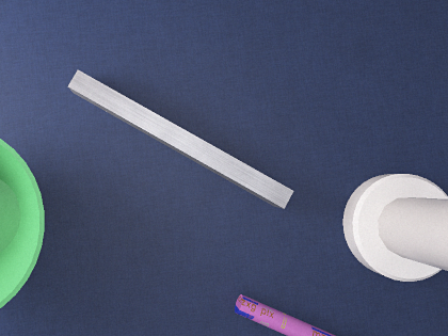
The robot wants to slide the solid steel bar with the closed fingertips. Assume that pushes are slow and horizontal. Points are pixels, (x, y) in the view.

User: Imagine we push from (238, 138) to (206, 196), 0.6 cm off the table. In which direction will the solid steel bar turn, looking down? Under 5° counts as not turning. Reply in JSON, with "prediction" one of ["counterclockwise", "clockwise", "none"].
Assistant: {"prediction": "clockwise"}
